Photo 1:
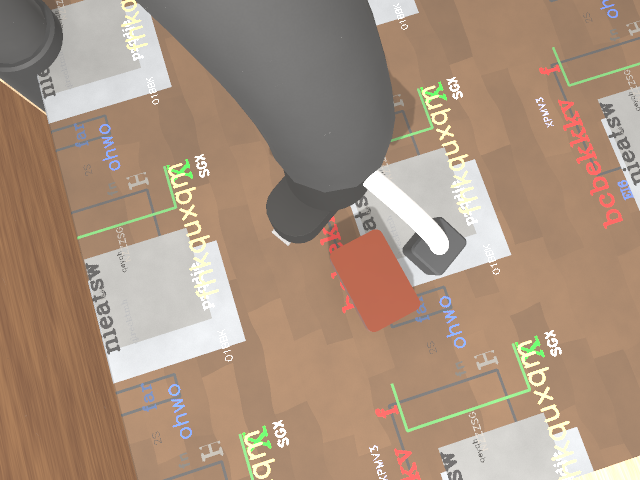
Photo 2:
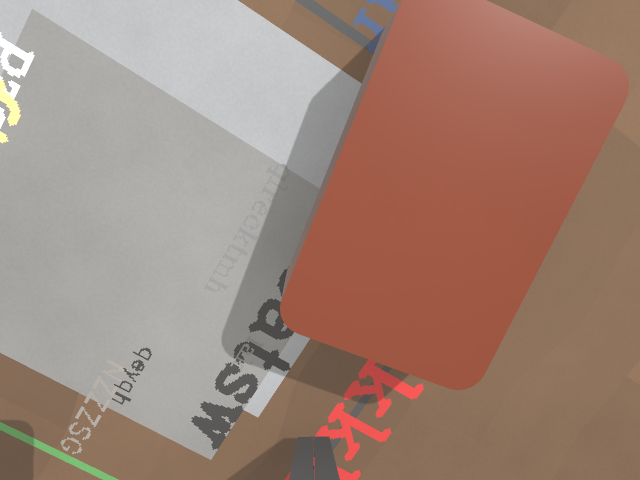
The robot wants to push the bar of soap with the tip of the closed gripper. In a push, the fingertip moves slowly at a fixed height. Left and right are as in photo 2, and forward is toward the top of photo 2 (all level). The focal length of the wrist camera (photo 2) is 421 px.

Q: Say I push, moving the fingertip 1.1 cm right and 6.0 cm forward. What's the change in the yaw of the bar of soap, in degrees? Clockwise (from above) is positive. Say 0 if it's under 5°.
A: 9

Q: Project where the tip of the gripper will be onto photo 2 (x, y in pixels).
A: (352, 275)

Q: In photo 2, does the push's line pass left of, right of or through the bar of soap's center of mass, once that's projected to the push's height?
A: Left of it

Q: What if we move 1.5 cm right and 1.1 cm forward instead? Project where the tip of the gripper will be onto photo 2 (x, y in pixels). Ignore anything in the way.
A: (363, 428)
